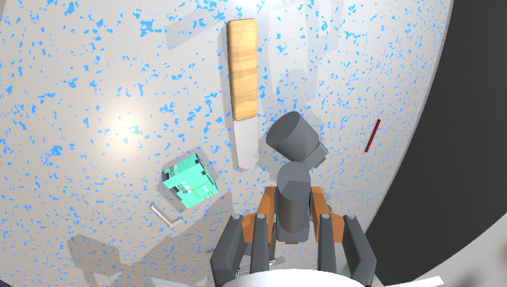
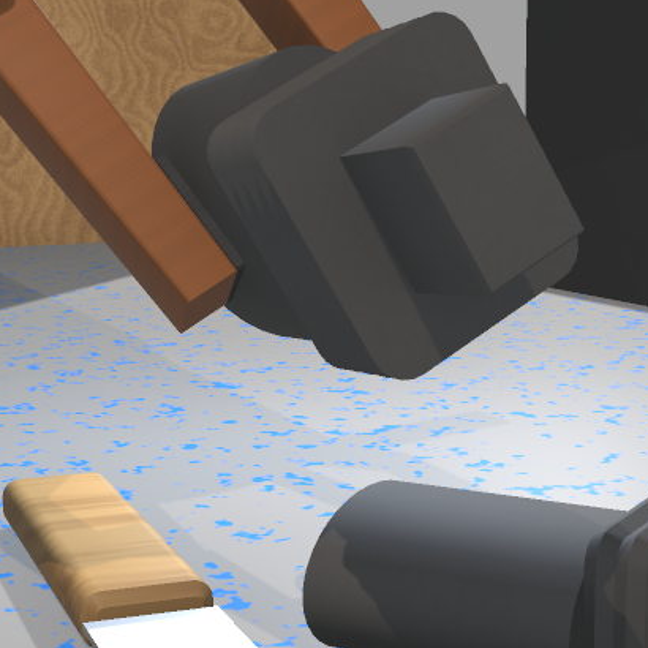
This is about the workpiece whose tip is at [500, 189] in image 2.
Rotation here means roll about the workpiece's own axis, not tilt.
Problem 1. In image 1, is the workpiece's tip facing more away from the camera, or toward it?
Away
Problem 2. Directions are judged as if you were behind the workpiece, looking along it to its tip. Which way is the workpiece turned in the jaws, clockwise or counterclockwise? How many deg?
1 degree counterclockwise
